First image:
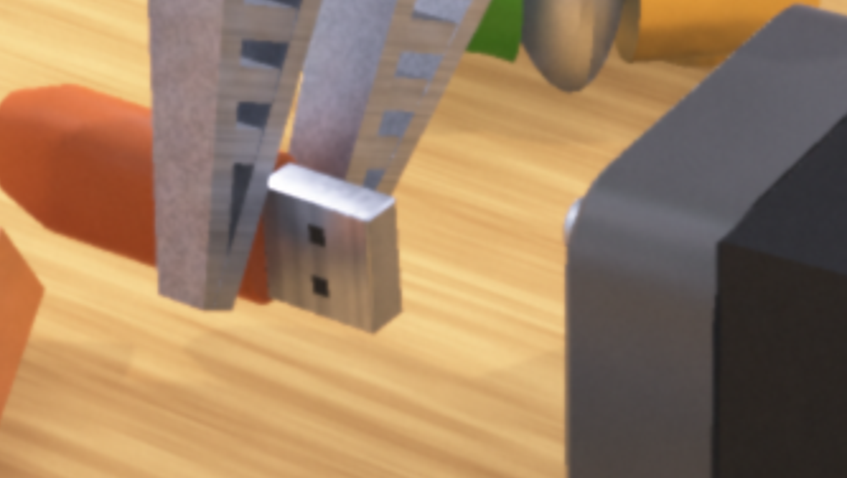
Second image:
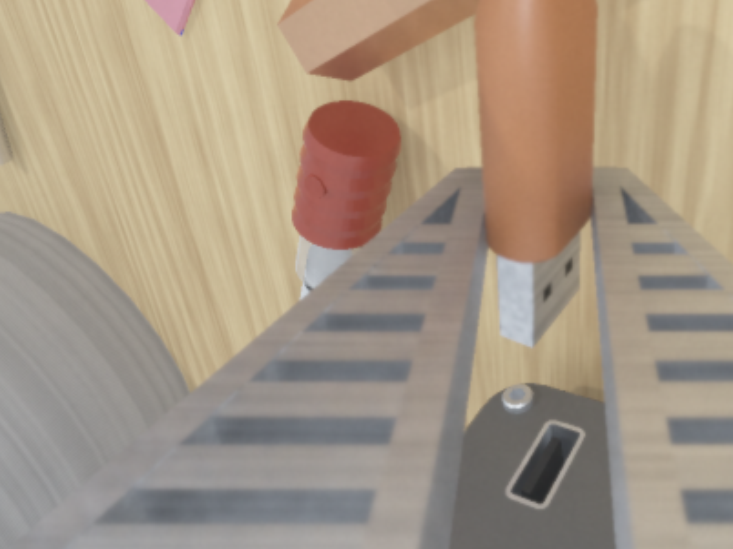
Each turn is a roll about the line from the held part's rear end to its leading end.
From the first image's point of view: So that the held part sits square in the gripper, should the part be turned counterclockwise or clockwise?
Clockwise
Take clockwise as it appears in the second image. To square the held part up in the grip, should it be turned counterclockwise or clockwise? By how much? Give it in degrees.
Counterclockwise, 28 degrees
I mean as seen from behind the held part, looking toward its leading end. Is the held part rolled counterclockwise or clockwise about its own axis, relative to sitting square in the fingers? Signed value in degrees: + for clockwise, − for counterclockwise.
28
